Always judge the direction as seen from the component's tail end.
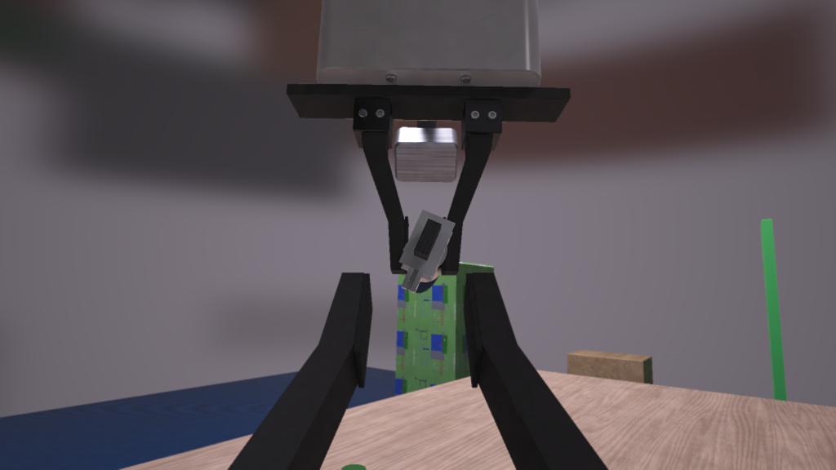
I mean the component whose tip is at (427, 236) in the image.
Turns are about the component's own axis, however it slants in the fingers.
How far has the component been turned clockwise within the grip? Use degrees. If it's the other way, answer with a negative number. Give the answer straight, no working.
-22

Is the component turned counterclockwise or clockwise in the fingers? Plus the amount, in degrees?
Counterclockwise, 22 deg
